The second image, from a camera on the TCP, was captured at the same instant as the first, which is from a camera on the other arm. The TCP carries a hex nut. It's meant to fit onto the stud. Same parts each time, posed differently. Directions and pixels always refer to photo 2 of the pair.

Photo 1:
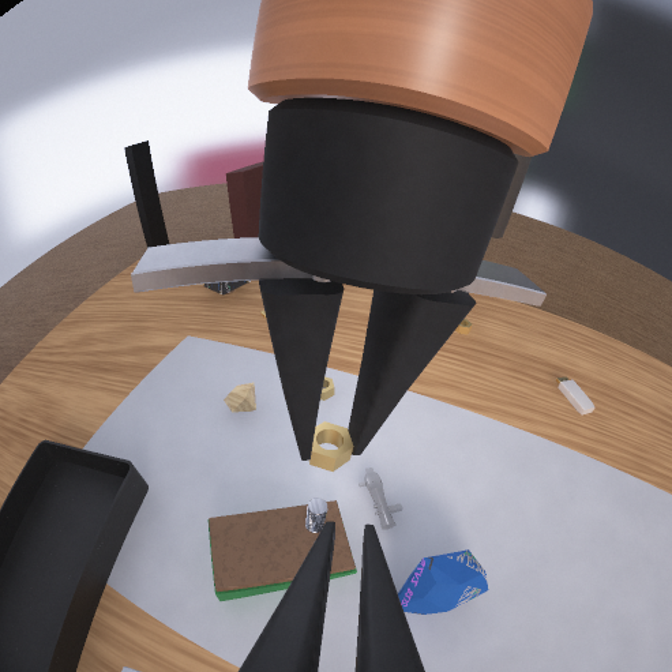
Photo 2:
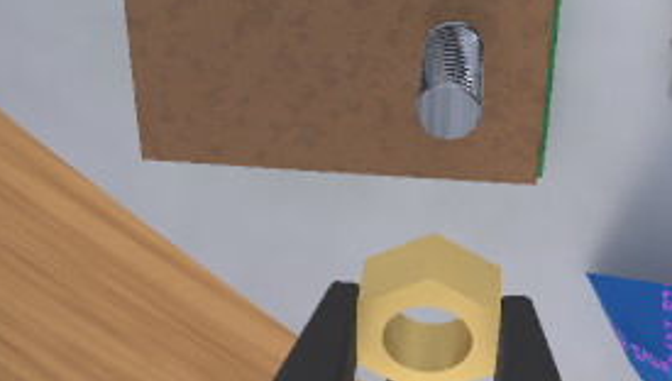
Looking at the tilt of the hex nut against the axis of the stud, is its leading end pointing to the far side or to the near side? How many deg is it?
0 degrees
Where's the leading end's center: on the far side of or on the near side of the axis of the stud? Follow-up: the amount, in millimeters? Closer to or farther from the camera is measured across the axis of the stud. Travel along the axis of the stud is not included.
0.0 mm
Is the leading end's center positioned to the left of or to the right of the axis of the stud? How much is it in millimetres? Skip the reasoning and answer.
0.0 mm
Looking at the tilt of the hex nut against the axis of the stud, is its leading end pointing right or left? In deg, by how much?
0 degrees

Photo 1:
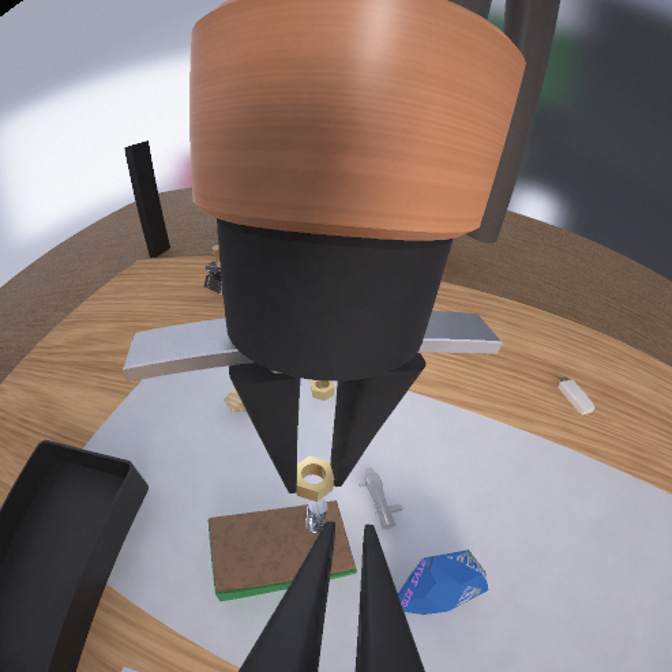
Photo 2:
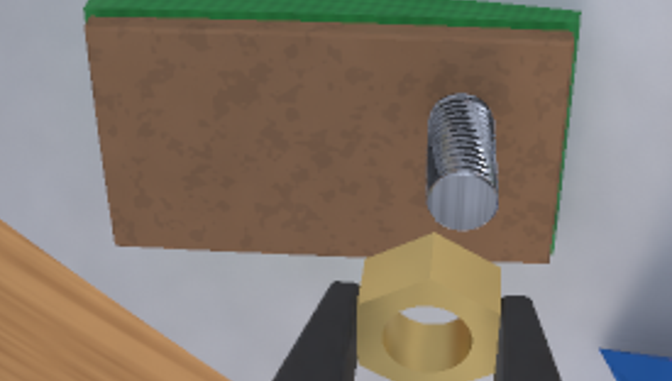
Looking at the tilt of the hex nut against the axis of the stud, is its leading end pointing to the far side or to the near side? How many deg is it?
0 degrees
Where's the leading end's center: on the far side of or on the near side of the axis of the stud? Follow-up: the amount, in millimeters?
Near side, 0.8 mm
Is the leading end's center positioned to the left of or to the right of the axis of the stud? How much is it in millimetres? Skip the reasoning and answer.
Left, 4.6 mm
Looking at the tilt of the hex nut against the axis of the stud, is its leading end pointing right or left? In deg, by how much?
Right, 3 degrees

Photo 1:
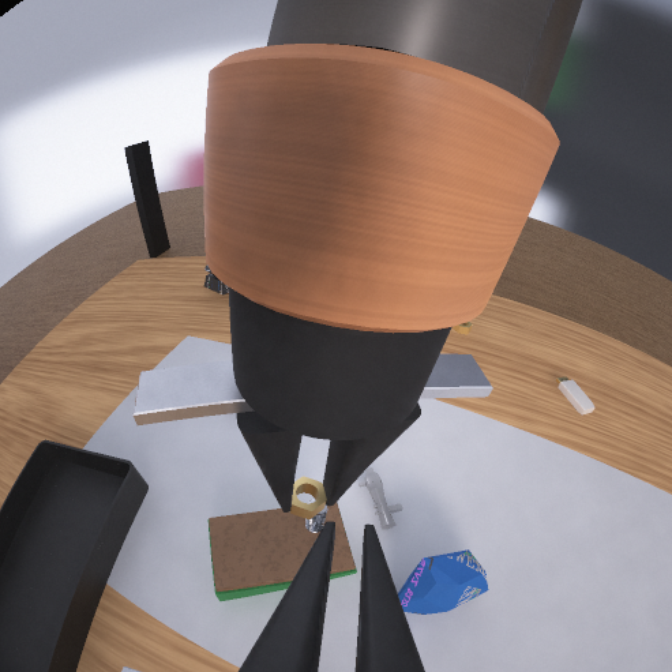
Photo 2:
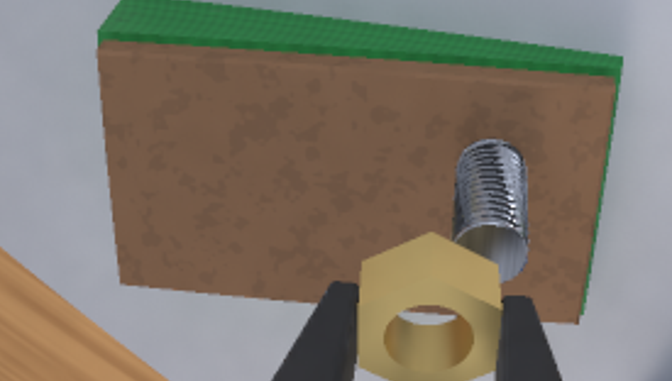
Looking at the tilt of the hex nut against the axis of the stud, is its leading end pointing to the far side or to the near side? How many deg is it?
Near side, 2 degrees
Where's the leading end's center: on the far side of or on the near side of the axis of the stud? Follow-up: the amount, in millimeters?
Far side, 1.3 mm
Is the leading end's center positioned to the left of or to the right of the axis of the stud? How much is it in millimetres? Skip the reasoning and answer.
Left, 8.5 mm
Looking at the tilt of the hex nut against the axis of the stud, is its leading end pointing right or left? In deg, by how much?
Left, 4 degrees

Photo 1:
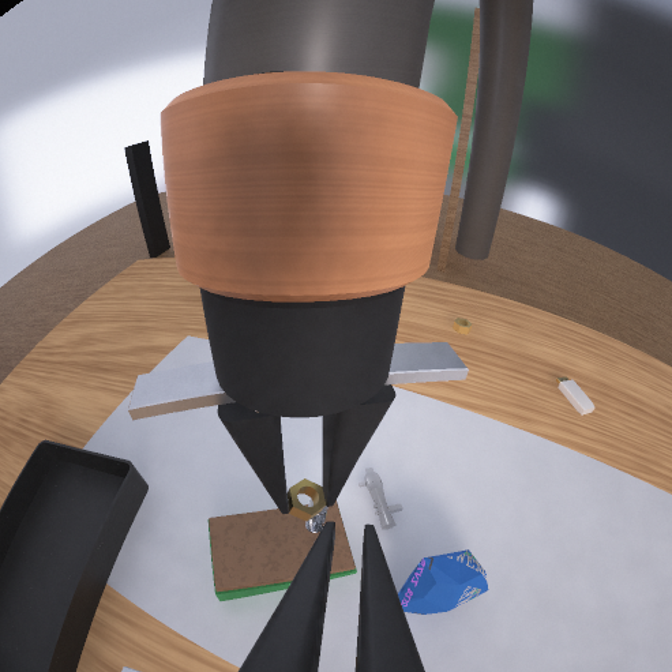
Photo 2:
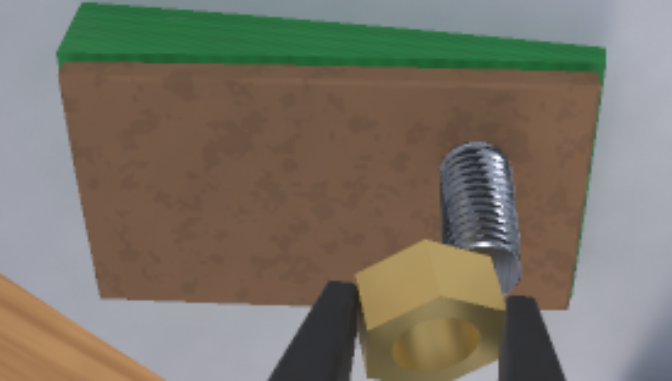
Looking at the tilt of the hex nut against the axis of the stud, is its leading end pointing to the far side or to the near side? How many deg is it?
Near side, 9 degrees
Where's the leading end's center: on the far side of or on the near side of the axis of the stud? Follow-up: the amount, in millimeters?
Near side, 1.2 mm
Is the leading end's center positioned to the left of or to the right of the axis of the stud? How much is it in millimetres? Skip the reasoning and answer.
Left, 8.9 mm
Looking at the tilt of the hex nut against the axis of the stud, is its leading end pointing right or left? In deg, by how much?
Left, 11 degrees

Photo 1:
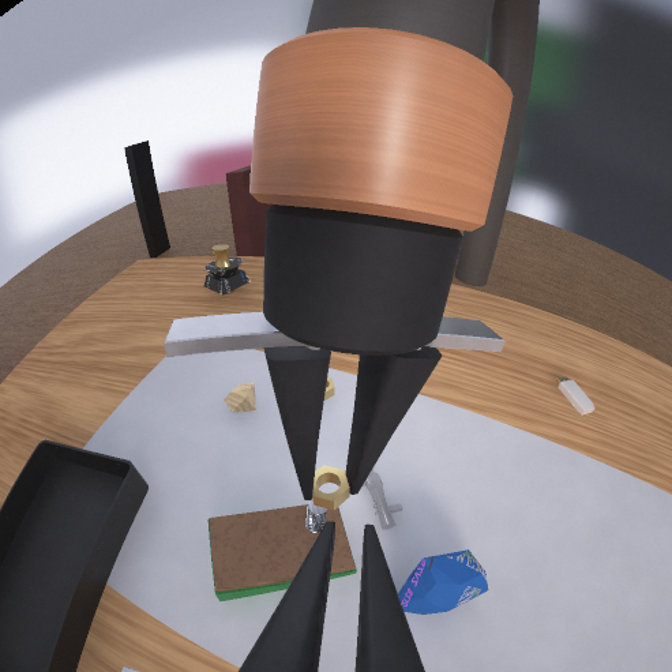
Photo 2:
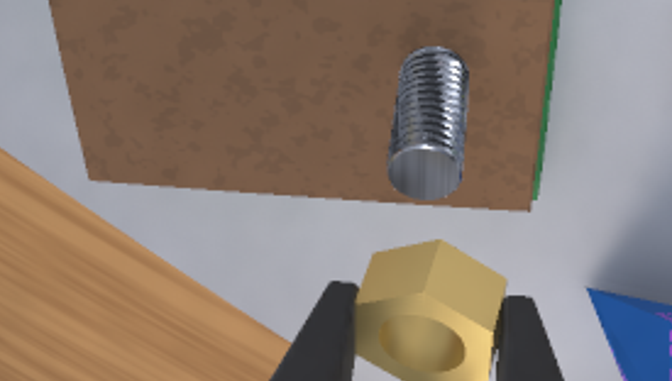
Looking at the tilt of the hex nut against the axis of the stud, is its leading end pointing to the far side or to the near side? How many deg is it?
Near side, 1 degree
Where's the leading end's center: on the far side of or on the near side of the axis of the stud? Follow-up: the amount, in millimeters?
Far side, 3.6 mm
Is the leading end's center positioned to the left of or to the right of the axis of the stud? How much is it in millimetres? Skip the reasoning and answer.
Right, 3.8 mm
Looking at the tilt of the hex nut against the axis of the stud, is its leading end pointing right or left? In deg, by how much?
Right, 10 degrees
